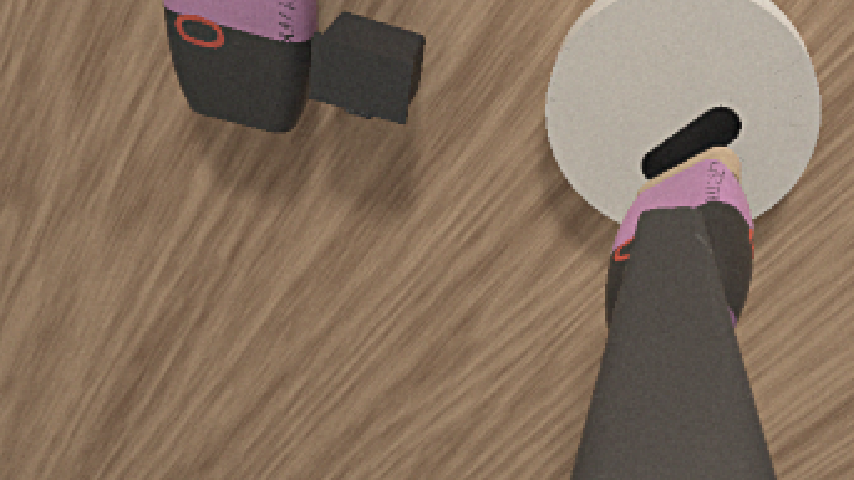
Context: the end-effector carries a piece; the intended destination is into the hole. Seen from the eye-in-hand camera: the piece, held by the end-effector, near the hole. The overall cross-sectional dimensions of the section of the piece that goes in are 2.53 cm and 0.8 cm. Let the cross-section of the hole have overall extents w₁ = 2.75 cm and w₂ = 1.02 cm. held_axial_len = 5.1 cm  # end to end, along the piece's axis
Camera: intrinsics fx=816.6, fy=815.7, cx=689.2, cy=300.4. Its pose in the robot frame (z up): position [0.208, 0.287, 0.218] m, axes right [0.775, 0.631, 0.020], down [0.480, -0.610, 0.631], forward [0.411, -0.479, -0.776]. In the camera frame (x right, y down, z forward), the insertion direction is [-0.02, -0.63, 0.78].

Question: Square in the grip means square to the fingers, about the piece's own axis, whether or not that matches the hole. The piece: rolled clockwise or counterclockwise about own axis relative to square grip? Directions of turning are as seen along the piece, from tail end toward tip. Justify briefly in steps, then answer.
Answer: Across its tip, its midline runs from (643, 201) to (734, 154)
Square in the fingers, that would run from (634, 179) to (741, 177)
So it's rolled about 29° counterclockwise
Answer: Counterclockwise
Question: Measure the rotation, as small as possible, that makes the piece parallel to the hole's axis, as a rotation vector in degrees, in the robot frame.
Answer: [-3, 3, 0]
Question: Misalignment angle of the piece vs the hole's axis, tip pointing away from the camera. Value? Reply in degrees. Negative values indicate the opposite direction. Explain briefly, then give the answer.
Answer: Tip at (687, 178)
10 mm back along its center line: (685, 203)
If it were straight, that would be at (688, 202)
The difference has a component of 0.2 px away from the camera
At about 4.05 px/mm, that's 0.2 / 4.05 = 0.0 mm
Its tail end leans asin(0.0 / 10) = 0° that way
Answer: 0
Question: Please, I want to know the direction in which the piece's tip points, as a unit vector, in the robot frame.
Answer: [0.05, 0.05, -1.00]
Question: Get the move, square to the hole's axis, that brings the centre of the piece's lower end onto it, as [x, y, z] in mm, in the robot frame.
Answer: [2.0, -0.8, 0.0]
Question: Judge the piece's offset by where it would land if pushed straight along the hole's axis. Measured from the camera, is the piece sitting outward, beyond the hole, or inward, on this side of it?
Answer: Inward
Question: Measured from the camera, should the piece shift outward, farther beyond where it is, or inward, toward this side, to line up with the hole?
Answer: Outward
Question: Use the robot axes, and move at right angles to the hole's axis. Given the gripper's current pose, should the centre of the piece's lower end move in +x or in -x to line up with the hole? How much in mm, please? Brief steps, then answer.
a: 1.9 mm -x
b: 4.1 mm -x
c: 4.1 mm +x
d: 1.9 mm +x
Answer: Move right ≈ 0.9 mm, along [0.75, 0.66, 0.00]
Move away from the camera ≈ 1.9 mm, along [0.66, -0.75, 0.00]
x: 0.9 × 0.75 + 1.9 × 0.66 = 1.9 mm
Answer: d
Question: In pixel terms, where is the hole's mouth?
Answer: (690, 146)
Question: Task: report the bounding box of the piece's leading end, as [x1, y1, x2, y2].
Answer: [640, 146, 737, 208]
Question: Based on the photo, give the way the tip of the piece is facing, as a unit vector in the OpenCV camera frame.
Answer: [0.05, -0.64, 0.77]
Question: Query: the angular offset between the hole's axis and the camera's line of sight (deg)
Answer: 28°
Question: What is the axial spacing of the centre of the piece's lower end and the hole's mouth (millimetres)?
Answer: 17.8 mm
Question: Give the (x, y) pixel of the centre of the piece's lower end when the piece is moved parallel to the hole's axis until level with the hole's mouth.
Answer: (686, 139)
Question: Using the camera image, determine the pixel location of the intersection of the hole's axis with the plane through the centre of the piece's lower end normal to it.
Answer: (692, 185)
